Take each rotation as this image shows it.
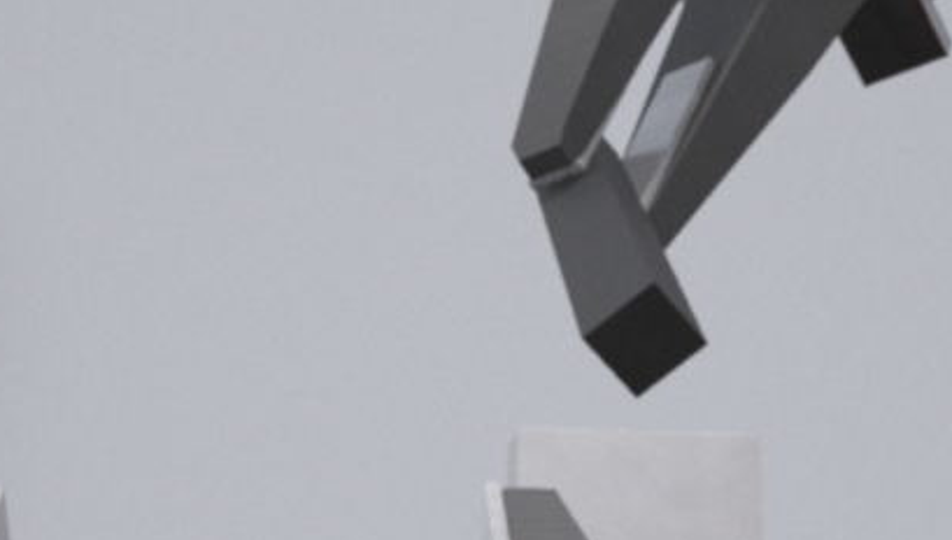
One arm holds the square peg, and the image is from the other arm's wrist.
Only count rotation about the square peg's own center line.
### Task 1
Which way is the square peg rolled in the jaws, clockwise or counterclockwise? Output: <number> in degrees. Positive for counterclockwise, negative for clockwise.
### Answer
8
